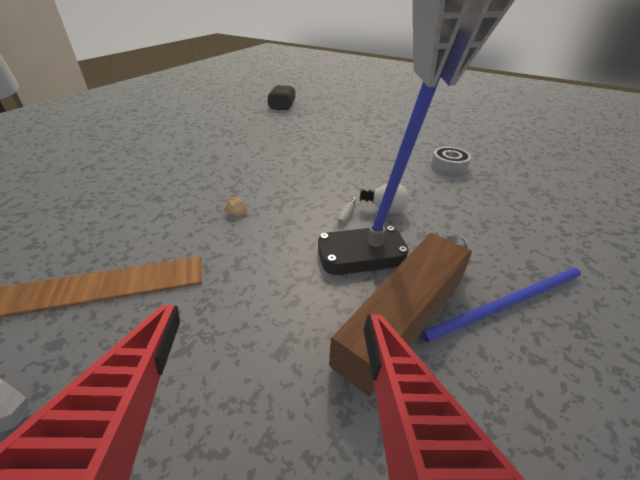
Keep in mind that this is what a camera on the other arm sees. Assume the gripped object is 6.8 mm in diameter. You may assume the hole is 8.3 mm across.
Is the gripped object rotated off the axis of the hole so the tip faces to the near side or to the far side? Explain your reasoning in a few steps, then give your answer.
If it were straight, the gripped object would be seen about 54° from end-on
It's seen about 40° from end-on
Its top leans 54 - 40 = 14° to the near side, so its tip points to the far side
=> far side
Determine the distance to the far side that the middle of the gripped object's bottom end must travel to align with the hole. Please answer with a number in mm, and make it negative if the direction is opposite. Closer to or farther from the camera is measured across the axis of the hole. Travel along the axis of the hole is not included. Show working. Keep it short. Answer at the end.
Tip at (377, 227), hole at (377, 228)
Gap along the axis ≈ 1.0 mm
Pushed straight in, it lands at (377, 228)
Its miss has a component of 0.2 px to the near side
Scale that way ≈ 0.83 px/mm
Offset = 0.2 / 0.83 = 0.2 mm
=> 0.2
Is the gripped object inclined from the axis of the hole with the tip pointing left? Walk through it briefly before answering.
Tip at (377, 227)
50 mm back along its center line: (396, 175)
If it were straight, that would be at (387, 162)
The difference has a component of 10.9 px right
At about 1.67 px/mm, that's 10.9 / 1.67 = 6.5 mm
Its top leans asin(6.5 / 50) = 7° that way, so its tip points left
=> yes
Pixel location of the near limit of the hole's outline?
(377, 231)
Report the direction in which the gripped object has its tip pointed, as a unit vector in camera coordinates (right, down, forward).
[-0.09, 0.58, 0.81]
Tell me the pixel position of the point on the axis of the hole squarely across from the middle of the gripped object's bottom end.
(377, 226)
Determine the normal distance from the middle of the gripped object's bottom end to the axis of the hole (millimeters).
0.3 mm
